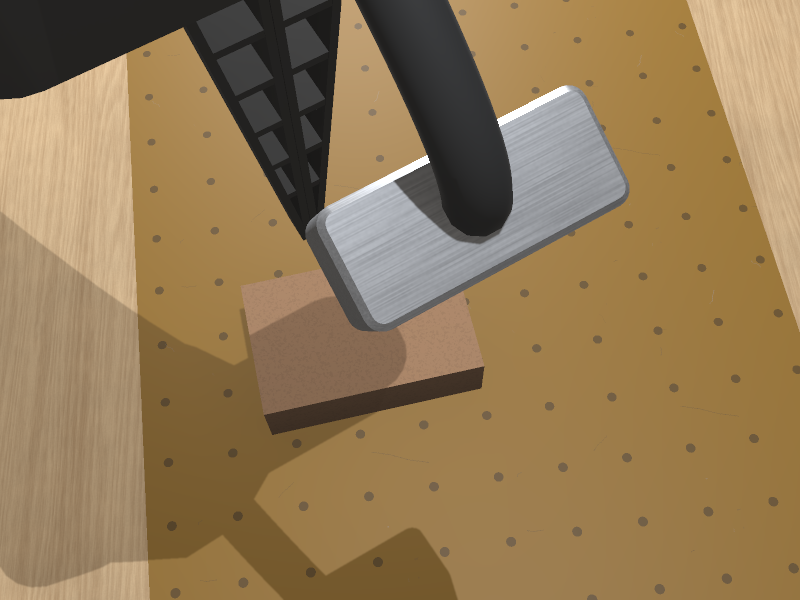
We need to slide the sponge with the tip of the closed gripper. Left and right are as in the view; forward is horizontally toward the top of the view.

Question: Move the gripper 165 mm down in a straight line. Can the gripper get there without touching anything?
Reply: Yes
